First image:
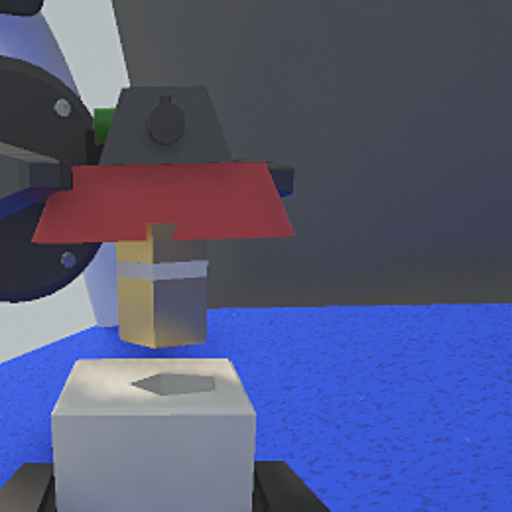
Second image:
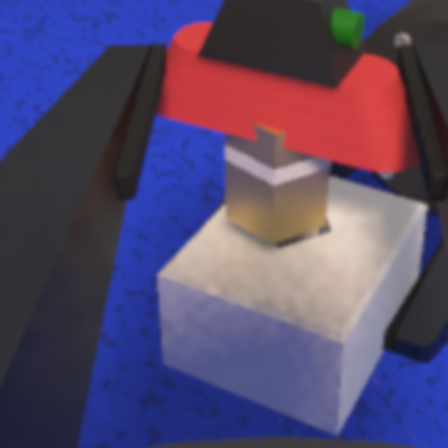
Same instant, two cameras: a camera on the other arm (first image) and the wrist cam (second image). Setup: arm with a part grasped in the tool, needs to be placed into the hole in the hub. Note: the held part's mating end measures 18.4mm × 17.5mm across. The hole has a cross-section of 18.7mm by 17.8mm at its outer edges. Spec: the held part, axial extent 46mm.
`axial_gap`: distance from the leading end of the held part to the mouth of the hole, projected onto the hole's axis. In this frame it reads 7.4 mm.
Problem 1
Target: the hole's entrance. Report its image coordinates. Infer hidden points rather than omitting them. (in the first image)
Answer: (175, 383)
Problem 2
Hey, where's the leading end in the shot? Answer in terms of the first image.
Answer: (165, 339)
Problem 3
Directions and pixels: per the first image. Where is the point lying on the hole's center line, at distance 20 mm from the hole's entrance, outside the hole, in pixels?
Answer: (176, 281)
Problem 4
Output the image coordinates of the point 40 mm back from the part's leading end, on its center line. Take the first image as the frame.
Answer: (162, 125)
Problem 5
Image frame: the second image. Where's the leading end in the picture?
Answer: (276, 212)
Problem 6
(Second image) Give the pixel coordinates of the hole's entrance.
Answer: (286, 217)
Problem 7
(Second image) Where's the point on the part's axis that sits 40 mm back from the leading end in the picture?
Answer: (284, 16)
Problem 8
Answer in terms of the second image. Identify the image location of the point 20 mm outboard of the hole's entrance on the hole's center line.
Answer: (289, 131)
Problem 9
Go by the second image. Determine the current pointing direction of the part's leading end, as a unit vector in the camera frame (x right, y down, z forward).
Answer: [-0.04, 0.87, 0.49]
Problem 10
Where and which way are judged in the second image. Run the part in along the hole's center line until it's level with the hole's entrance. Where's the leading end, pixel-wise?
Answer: (276, 244)
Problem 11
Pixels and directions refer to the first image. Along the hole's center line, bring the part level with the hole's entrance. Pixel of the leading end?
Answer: (165, 373)
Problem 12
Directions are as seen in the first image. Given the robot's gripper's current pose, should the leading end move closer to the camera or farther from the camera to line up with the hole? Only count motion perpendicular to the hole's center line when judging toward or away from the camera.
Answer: closer
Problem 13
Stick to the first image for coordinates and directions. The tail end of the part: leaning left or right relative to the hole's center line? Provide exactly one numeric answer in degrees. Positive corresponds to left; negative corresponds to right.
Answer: 1
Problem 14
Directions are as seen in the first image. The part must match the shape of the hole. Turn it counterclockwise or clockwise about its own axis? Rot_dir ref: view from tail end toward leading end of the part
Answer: clockwise
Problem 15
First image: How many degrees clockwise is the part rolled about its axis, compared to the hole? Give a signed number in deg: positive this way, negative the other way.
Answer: -4
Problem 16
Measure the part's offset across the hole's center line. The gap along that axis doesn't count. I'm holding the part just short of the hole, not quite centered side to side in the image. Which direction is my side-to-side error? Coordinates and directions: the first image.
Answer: Leftward.
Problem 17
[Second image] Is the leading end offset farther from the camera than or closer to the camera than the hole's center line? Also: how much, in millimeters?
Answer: closer, 8 mm
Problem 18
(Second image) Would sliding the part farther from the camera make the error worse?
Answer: No
